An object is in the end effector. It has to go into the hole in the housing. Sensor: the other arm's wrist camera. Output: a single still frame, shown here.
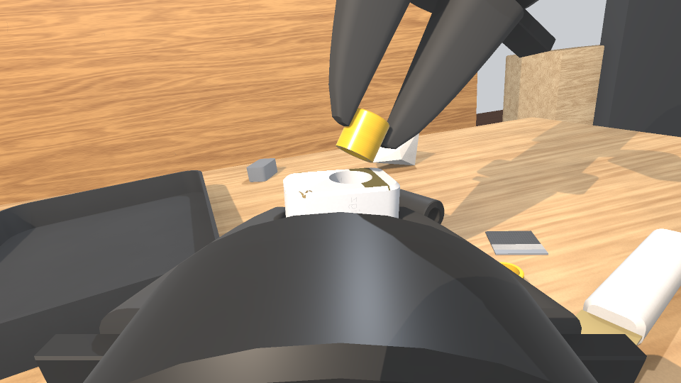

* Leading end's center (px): (354, 154)
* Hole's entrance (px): (350, 176)
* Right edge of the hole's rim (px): (372, 176)
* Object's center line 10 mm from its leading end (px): (365, 128)
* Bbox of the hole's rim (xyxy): [328, 170, 372, 183]
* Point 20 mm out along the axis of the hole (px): (350, 118)
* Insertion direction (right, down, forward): [0.01, 0.94, 0.34]
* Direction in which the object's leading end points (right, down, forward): [-0.42, 0.91, 0.01]
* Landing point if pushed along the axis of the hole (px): (354, 171)
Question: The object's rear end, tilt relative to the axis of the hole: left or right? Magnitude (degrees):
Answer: Right, 25°
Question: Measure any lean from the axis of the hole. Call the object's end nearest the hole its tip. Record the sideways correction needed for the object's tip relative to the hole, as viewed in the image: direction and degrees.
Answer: Right, 25°
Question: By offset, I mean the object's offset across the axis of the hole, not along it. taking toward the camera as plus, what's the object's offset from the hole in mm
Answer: -6.6 mm
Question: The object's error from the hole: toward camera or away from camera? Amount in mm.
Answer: Away from camera, 6.6 mm.
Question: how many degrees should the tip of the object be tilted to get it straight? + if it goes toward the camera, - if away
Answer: -20°
